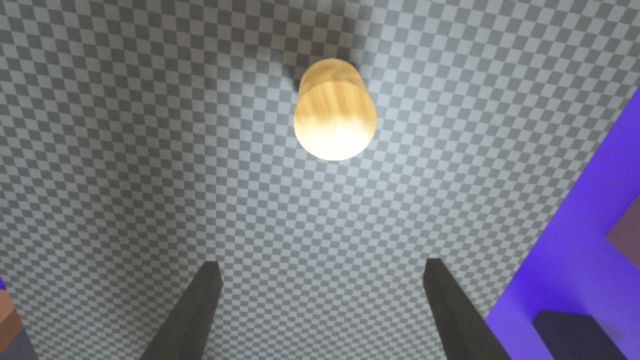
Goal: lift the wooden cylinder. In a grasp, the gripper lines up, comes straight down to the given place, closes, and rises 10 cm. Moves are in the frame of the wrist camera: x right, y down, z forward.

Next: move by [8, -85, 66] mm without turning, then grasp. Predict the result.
It's held firmly, and lifts cleanly.

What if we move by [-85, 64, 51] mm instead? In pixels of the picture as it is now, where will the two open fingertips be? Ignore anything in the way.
[101, 358] and [250, 356]

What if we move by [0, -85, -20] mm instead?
[204, 55] and [441, 52]
